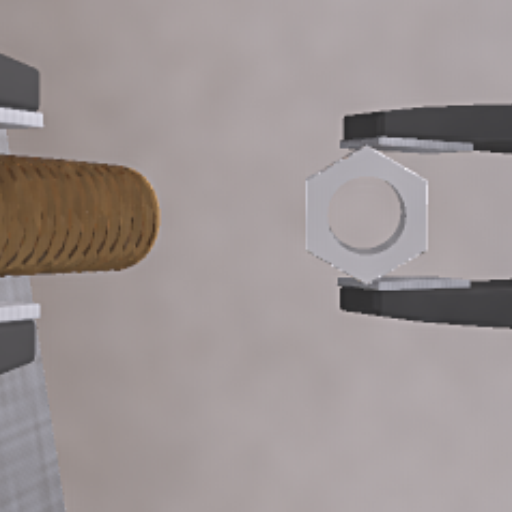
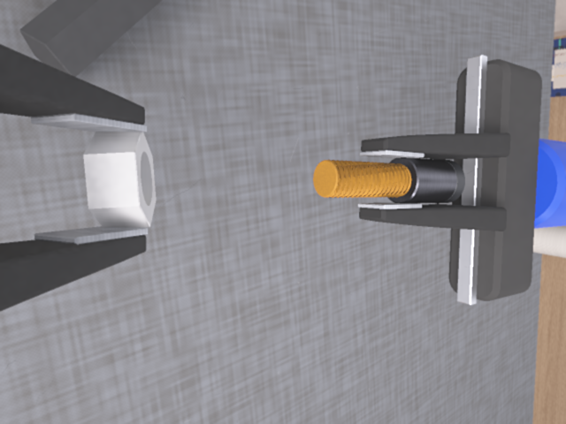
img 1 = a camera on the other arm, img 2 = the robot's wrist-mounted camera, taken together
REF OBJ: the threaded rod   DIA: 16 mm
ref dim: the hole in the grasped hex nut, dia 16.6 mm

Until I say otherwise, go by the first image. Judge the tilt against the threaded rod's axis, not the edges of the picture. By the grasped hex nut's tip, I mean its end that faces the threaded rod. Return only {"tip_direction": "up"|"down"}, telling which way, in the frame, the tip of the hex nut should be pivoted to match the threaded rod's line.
{"tip_direction": "up"}
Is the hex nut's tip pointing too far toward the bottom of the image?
Yes
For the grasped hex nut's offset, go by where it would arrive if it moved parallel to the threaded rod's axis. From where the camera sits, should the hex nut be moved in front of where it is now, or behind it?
behind
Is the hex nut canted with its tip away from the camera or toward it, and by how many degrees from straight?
Tip toward the camera, 29°
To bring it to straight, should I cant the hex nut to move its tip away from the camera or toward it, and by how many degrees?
Tip away from the camera, 29°
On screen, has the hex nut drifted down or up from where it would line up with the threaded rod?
Up
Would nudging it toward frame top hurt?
Yes
